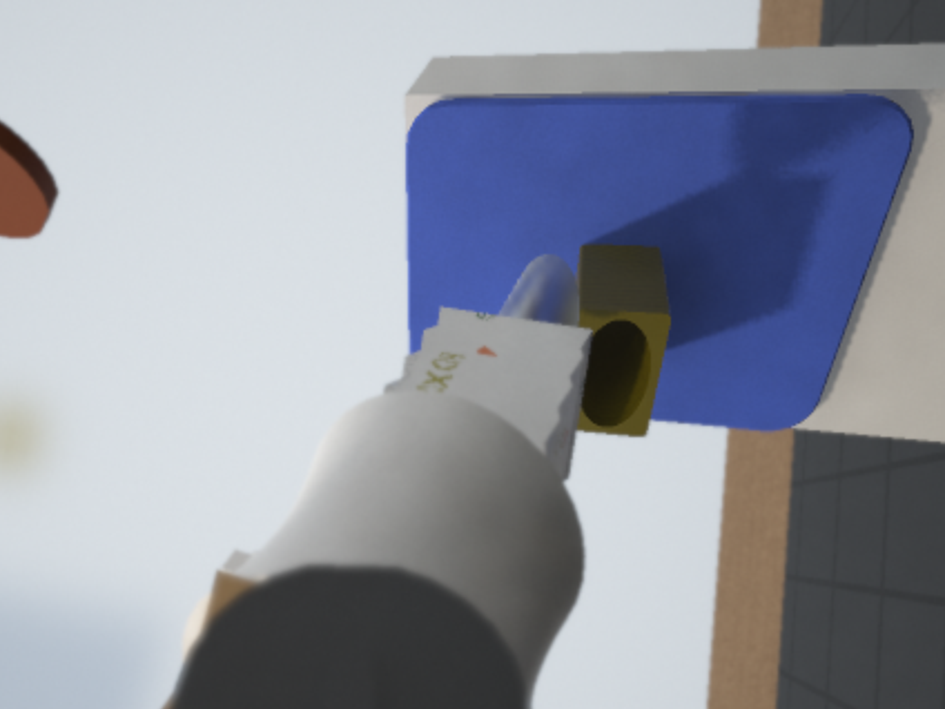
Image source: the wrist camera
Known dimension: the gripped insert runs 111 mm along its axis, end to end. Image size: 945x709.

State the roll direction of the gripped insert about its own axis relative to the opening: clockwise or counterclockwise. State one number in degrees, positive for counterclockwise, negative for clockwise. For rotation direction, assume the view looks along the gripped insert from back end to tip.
-1
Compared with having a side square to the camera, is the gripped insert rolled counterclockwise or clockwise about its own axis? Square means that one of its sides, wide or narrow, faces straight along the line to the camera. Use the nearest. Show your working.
Across its tip, its midline runs from [513, 310] to [577, 319]
Square to the camera, that would run from [515, 302] to [575, 327]
So it's rolled about 17° counterclockwise
Answer: counterclockwise
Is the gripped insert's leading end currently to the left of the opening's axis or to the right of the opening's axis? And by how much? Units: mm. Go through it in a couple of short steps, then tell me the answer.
Tip at [545, 314], opening at [613, 376]
Gap along the axis ≈ 10.8 mm
Pushed straight in, it lands at [548, 287]
Its miss has a component of 68.0 px left
Scale that way ≈ 5.45 px/mm
Offset = 68.0 / 5.45 = 12.5 mm
Answer: left, 12.5 mm
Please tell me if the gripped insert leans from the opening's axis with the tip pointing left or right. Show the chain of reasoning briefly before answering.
Tip at [545, 314]
50 mm back along its center line: [462, 486]
If it were straight, that would be at [524, 501]
The difference has a component of 61.7 px left
At about 7.85 px/mm, that's 61.7 / 7.85 = 7.9 mm
Its back end leans asin(7.9 / 50) = 9° that way, so its tip points right
Answer: right
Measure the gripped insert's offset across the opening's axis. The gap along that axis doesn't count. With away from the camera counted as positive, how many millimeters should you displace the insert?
19.7 mm
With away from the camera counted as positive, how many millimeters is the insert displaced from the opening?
-19.7 mm
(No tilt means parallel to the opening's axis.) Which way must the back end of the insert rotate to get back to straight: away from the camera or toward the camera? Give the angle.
Away from the camera, 2°
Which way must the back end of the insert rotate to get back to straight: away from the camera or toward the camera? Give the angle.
Away from the camera, 2°
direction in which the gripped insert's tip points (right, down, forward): [0.43, -0.55, 0.72]
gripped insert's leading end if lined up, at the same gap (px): [614, 407]
